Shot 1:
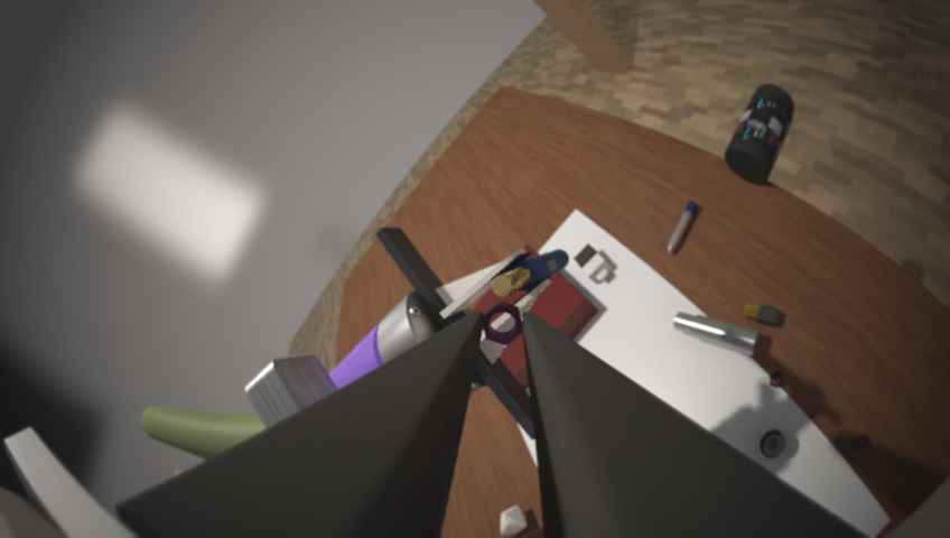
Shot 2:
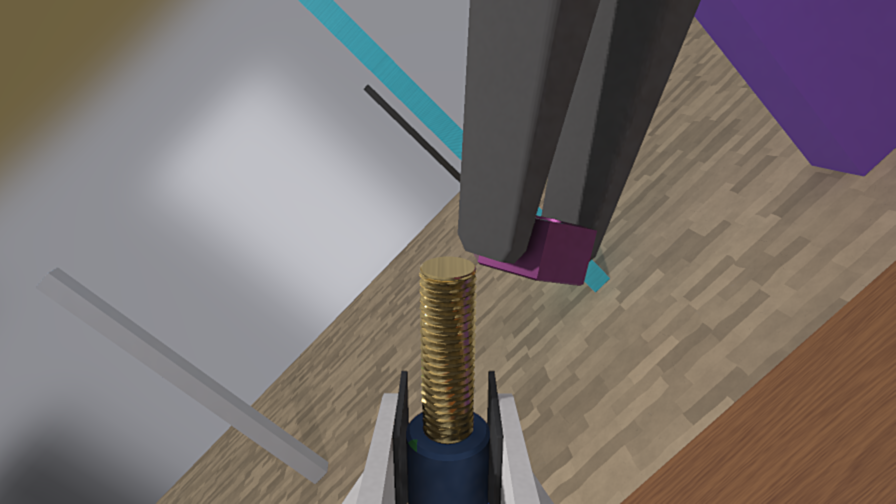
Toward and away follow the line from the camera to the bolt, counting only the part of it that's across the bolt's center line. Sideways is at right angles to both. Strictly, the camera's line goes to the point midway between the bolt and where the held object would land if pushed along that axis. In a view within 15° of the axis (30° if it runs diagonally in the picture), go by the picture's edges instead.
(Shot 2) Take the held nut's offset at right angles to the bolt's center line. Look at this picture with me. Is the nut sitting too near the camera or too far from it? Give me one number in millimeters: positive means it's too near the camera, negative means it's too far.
+6 mm
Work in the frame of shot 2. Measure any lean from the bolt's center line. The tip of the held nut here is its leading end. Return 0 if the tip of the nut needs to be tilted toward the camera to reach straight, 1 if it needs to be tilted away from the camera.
1
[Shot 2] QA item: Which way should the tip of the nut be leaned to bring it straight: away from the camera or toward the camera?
The tip should be leaned 15° away from the camera.
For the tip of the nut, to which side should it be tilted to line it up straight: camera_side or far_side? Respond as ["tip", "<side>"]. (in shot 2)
["tip", "far_side"]
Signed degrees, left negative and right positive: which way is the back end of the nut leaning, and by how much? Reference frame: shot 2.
+11°
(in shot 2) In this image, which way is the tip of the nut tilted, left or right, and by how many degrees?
Left, 11 degrees
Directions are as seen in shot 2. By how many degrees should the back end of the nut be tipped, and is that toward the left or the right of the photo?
11°, toward the left.
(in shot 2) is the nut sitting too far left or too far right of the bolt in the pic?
too far right
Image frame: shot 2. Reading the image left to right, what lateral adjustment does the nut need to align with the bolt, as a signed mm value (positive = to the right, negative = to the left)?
-10 mm
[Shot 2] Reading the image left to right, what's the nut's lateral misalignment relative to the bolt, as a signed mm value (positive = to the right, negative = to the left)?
+10 mm
